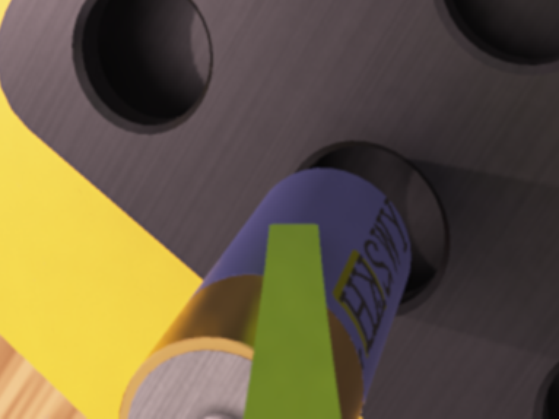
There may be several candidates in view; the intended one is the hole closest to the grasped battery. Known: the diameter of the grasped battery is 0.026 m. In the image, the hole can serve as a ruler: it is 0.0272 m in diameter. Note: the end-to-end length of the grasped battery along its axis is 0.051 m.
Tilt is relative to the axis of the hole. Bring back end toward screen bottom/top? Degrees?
Toward screen top, 4°

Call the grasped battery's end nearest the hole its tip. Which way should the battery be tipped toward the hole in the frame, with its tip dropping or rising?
dropping

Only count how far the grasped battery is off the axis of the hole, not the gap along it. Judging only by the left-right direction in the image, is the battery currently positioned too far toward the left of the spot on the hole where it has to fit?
Yes

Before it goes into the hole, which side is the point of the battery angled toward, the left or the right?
It's angled toward the left.

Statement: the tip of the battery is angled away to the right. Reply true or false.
false

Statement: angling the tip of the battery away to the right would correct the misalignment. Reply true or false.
true
